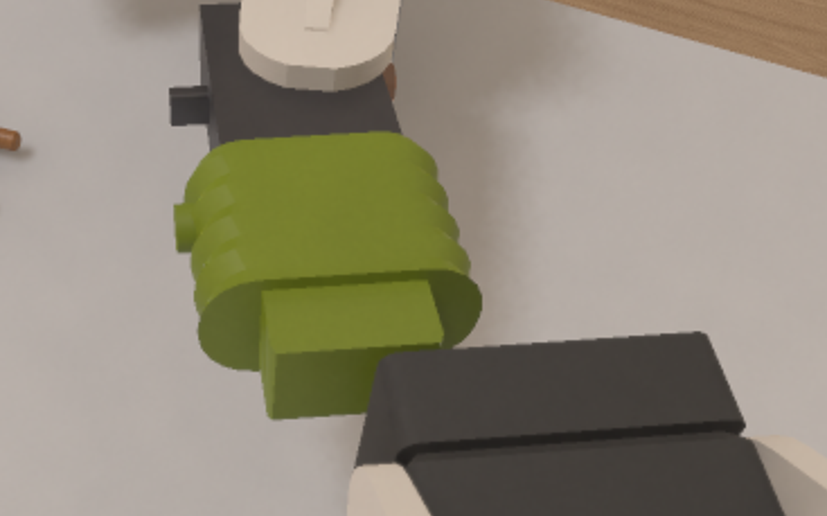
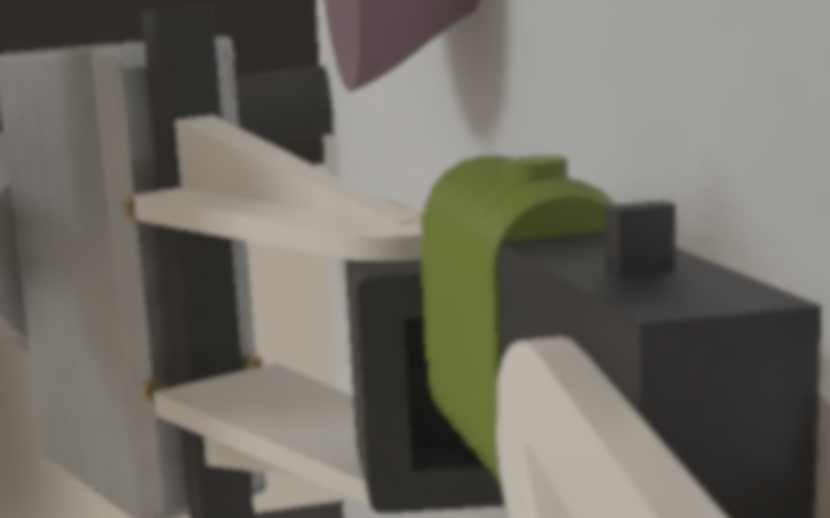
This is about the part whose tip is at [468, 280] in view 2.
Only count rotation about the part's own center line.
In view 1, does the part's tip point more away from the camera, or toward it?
toward

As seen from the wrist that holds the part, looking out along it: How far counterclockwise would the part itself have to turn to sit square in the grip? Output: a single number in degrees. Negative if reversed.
1
